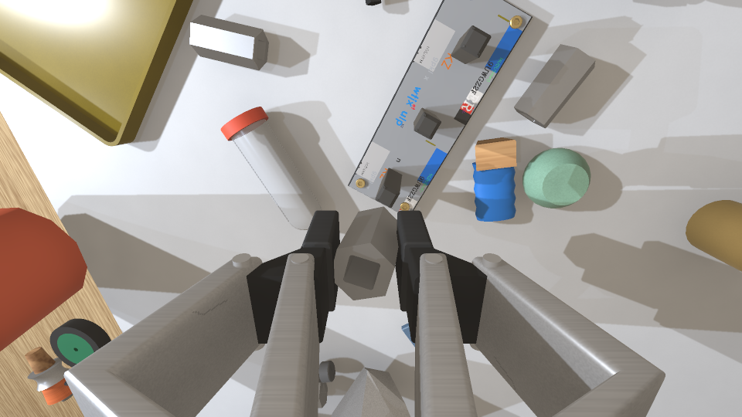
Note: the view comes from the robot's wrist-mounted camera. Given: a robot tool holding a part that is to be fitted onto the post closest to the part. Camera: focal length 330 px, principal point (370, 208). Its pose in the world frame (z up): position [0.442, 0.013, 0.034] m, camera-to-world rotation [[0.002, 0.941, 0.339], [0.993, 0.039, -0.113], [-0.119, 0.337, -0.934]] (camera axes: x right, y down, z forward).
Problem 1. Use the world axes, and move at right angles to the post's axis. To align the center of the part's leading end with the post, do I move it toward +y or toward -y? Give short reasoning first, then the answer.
Move to the right ≈ 1.0 mm, along [0.22, 0.98, 0.00]
Move away from the viewer ≈ -4.4 mm, along [0.98, -0.22, 0.00]
y: 1.0 × 0.98 + -4.4 × -0.22 = 1.9 mm
Answer: +y

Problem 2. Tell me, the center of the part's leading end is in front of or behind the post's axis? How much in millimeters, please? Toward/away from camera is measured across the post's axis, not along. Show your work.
Leading end at (376, 229), post at (387, 197)
Gap along the axis ≈ 31.4 mm
Pushed straight on, it lands at (383, 204)
Its miss has a component of 8.3 px away from the viewer
Scale that way ≈ 1.9 px/mm
Offset = 8.3 / 1.9 = 4.4 mm
Answer: behind, 4.4 mm

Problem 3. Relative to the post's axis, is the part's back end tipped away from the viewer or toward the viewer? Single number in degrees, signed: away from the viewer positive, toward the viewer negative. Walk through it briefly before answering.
If it were straight, the part would be seen about 24° from end-on
It's seen about 23° from end-on
Its back end leans 24 - 23 = 1° toward the viewer, so its leading end points away from the viewer
Answer: -1

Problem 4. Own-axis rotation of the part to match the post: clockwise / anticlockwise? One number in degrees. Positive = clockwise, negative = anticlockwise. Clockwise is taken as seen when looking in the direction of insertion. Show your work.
Across its leading end, its midline runs from (355, 223) to (398, 236)
Matched to the post, that would run from (356, 218) to (396, 240)
So it's rolled about 12° anticlockwise
Answer: 12

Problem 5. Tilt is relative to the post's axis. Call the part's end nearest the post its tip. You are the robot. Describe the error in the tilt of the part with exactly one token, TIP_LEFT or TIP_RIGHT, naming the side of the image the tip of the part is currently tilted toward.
TIP_RIGHT

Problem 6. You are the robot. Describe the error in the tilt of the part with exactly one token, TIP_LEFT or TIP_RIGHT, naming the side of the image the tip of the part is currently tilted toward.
TIP_RIGHT

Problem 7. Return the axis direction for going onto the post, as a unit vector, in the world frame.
[0.00, 0.00, -1.00]

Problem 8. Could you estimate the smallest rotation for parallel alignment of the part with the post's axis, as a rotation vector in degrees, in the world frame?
[-2, 1, 0]

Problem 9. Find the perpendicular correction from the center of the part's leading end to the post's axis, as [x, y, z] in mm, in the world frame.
[-4.1, 1.9, 0.0]
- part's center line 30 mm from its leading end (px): (364, 264)
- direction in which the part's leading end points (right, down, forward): [0.15, -0.31, 0.94]
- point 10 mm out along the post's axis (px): (385, 203)
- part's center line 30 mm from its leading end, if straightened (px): (367, 266)
